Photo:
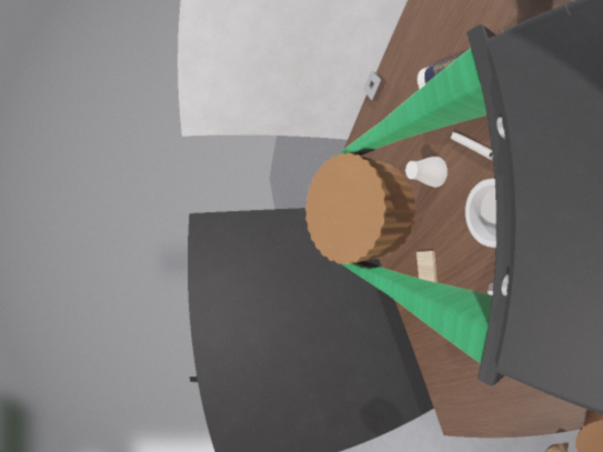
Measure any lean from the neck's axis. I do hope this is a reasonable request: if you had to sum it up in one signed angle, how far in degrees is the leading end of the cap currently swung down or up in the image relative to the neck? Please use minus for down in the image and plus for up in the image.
-3°
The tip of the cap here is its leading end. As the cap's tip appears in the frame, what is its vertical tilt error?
Tip tilted down
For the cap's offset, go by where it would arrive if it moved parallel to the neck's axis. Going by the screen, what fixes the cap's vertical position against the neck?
Bring it lower
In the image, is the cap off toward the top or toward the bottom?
Top
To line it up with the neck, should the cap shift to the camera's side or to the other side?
the camera's side
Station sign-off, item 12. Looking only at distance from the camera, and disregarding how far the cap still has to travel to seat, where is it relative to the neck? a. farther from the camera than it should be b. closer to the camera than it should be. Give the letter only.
a
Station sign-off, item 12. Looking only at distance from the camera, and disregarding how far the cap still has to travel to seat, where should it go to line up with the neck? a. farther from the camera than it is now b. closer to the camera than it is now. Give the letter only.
b
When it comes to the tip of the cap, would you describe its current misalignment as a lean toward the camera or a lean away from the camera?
Away
